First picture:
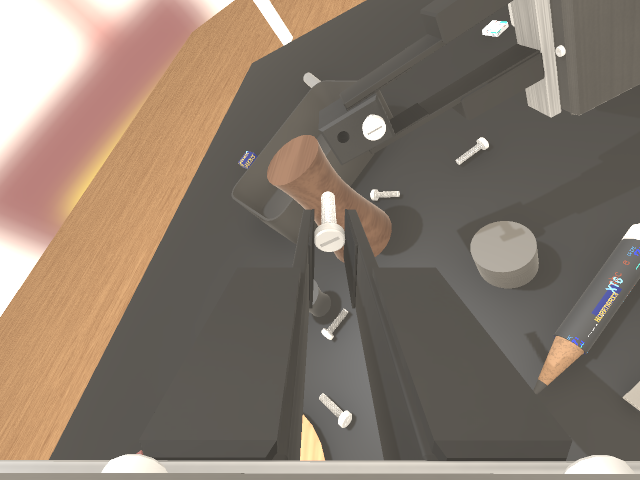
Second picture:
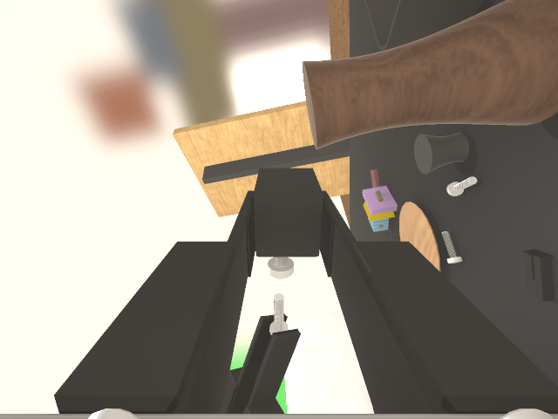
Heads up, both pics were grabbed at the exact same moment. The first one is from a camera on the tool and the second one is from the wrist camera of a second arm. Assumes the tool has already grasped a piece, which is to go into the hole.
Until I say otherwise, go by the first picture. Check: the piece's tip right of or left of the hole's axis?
left
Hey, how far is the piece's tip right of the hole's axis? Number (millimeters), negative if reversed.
-9.5
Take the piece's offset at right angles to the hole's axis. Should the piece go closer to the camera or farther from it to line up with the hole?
Closer
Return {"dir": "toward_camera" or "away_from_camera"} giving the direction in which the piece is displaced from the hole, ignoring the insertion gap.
{"dir": "away_from_camera"}
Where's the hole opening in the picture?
(343, 137)
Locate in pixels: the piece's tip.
(327, 197)
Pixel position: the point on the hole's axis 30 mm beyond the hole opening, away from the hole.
(346, 164)
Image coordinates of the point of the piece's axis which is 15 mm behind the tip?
(328, 218)
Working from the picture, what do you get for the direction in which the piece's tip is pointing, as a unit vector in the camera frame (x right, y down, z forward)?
[0.00, -0.67, 0.74]
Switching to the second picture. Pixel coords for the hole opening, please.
(280, 229)
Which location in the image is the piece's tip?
(278, 296)
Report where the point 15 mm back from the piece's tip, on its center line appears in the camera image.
(278, 315)
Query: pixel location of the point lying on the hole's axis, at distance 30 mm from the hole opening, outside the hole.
(280, 280)
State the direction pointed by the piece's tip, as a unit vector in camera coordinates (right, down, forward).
[-0.01, -0.91, -0.41]
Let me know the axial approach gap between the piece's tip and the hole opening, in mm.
49.7
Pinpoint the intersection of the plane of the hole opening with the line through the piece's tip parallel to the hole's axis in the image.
(278, 220)
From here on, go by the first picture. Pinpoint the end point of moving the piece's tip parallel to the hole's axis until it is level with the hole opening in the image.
(326, 145)
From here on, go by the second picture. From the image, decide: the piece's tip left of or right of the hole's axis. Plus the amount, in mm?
0.9 mm left
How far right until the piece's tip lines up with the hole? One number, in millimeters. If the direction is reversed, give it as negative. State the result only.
0.9
